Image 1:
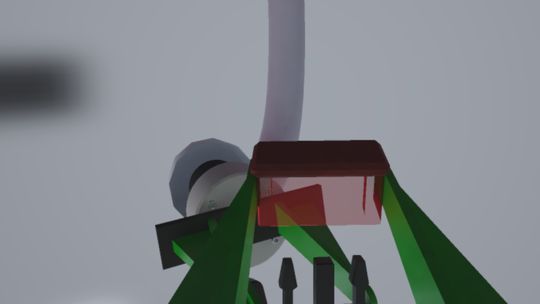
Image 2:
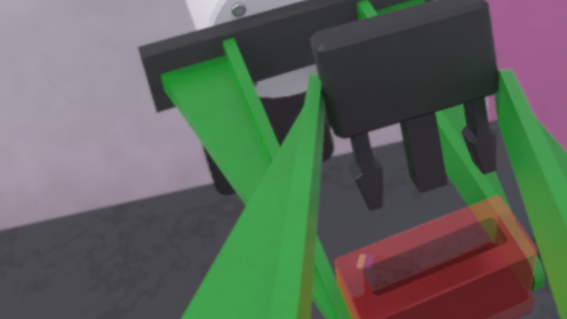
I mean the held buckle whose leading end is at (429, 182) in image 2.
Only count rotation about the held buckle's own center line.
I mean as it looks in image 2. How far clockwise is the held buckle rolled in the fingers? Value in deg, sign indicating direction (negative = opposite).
-14
